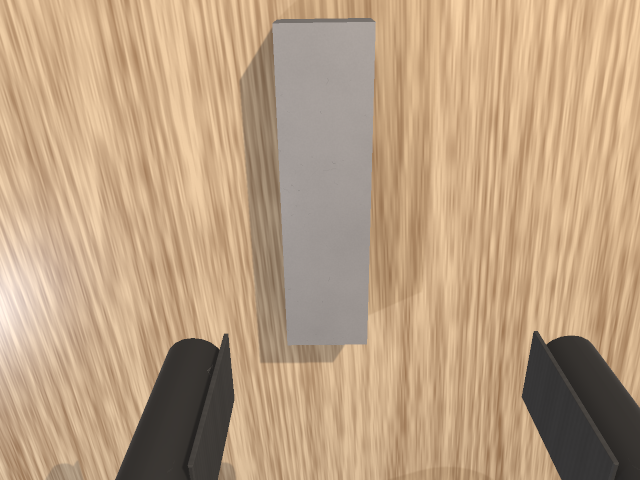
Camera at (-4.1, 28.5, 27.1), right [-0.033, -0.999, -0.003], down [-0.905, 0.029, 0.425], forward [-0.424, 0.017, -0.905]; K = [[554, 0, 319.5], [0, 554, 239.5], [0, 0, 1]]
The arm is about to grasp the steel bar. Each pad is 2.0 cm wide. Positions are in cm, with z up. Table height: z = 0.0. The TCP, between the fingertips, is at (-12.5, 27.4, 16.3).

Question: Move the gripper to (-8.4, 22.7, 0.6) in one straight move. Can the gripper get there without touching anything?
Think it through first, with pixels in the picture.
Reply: Path of the gripper's tip: (379, 365) to (449, 79)
Height above the table: 16.3 cm to 0.6 cm
After 14.8 cm, a finger hits the steel bar at (334, 93).
Answer: No.

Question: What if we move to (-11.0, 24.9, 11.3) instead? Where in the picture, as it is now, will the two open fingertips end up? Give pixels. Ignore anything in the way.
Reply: (332, 222) and (562, 220)

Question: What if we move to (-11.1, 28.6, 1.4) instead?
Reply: (250, 145) and (400, 143)

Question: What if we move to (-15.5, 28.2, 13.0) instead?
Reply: (232, 379) and (456, 378)

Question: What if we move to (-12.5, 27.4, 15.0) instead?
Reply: (239, 335) and (510, 333)

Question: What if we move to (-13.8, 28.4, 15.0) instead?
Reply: (209, 375) and (471, 373)

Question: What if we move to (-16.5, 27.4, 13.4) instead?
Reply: (257, 412) and (480, 411)

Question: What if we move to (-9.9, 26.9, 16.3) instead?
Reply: (243, 269) and (566, 266)
